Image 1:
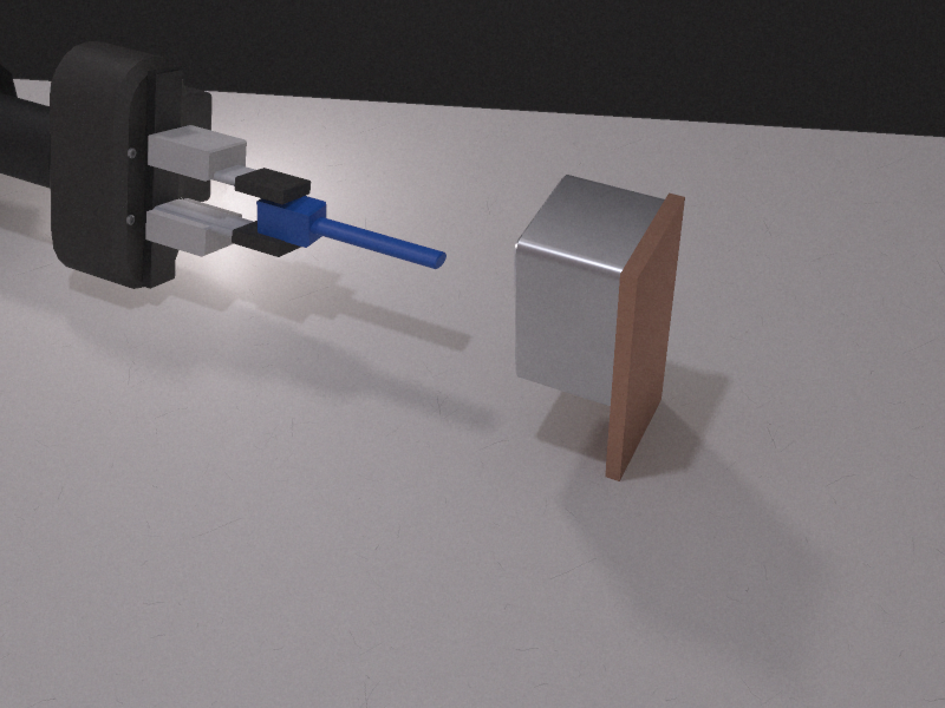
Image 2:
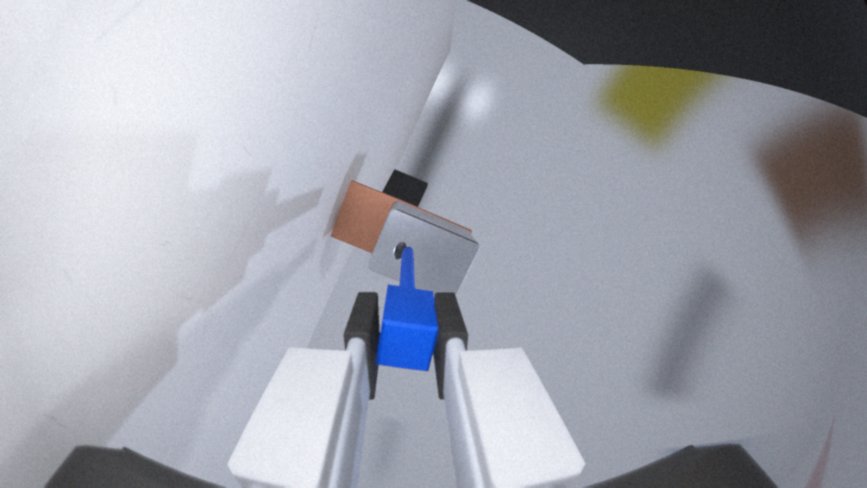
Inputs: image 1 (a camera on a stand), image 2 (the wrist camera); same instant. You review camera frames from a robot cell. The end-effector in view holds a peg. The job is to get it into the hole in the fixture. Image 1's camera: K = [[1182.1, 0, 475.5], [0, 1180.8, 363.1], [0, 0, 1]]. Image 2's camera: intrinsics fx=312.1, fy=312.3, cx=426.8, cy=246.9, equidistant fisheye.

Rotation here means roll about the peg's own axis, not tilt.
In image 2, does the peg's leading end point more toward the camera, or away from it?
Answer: Away
